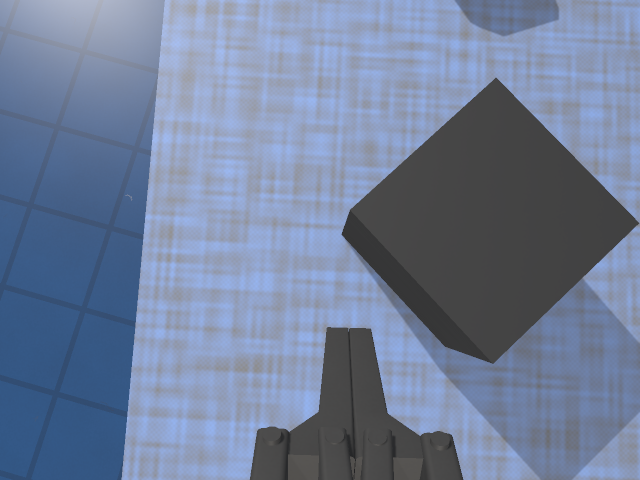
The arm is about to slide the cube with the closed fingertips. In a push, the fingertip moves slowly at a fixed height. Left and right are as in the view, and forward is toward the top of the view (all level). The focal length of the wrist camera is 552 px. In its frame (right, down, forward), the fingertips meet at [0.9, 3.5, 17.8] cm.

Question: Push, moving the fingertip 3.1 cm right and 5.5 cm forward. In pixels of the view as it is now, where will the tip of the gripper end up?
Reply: [439, 183]

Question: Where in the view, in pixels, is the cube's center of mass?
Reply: [467, 229]

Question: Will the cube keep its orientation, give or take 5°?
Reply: No
